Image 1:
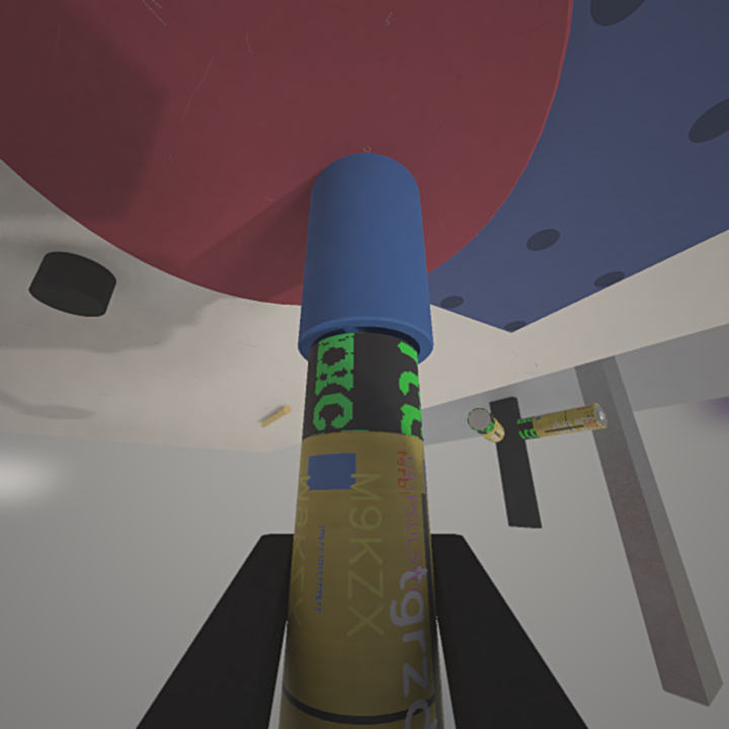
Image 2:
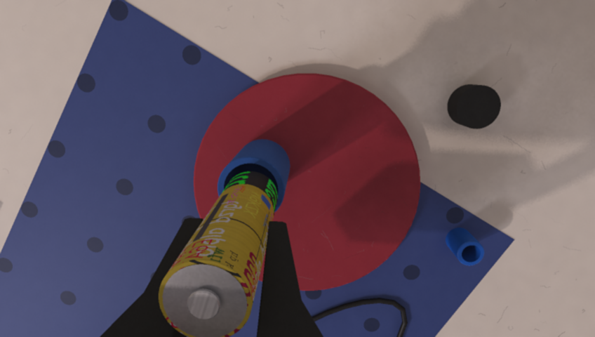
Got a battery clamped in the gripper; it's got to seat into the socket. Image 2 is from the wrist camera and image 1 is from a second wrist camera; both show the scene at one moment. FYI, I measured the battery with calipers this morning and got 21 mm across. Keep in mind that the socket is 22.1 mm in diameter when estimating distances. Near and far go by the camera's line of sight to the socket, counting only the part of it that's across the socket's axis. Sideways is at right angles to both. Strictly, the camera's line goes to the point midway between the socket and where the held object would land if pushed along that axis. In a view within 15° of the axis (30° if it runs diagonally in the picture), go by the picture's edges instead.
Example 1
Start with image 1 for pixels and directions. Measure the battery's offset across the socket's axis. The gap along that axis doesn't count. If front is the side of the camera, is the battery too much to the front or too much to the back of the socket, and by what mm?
Too much to the front, 2.1 mm.
